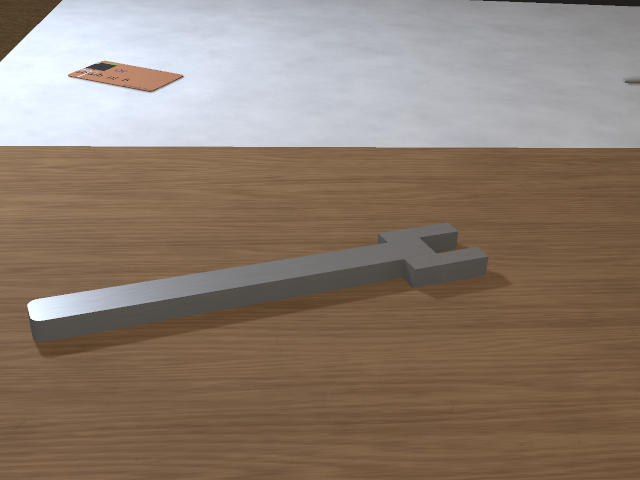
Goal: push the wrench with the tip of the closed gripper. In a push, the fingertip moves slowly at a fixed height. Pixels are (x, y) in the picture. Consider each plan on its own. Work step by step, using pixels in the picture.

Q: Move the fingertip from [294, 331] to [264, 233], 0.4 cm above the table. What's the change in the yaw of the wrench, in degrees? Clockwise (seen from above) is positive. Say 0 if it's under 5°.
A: Center of mass: [289, 278]
Looking along the push, its line passes 0.5 cm left of the center of mass.
Pushing on the left turns it clockwise.
Answer: 28

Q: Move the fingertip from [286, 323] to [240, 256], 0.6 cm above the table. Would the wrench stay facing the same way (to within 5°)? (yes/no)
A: Center of mass: [289, 278]
Looking along the push, its line passes 1.7 cm left of the center of mass.
Pushing on the left turns it clockwise.
Answer: no

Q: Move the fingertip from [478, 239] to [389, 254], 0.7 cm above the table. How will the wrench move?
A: Center of mass: [289, 278]
Looking along the push, its line passes 0.4 cm right of the center of mass.
That leaves almost no lever to turn it.
Answer: It slides along with almost no turn.

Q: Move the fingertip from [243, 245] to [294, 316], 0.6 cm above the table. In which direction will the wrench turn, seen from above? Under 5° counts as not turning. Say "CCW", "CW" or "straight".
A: Center of mass: [289, 278]
Looking along the push, its line passes 1.1 cm right of the center of mass.
Pushing on the right turns it counterclockwise.
Answer: CCW

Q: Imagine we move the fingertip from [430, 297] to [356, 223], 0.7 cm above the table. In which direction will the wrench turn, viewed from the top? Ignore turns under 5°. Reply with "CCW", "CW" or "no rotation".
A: Center of mass: [289, 278]
Looking along the push, its line passes 5.9 cm right of the center of mass.
Pushing on the right turns it counterclockwise.
Answer: CCW

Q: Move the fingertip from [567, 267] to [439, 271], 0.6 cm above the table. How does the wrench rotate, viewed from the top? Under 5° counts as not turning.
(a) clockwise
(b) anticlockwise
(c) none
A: Center of mass: [289, 278]
Looking along the push, its line passes 0.1 cm right of the center of mass.
That leaves almost no lever to turn it.
Answer: c
